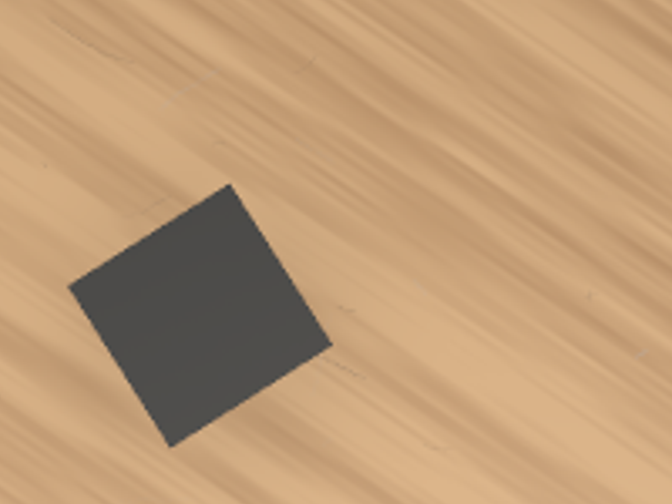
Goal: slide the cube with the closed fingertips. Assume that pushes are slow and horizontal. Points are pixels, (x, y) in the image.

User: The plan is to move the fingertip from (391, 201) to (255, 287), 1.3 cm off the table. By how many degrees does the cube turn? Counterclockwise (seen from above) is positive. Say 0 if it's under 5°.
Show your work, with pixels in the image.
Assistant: In the image, it goes mostly left.
The center of mass is at (204, 320).
The push's line passes through the center of mass.
Pushing left, through the center of mass, slides it with almost no turn.
Answer: 0
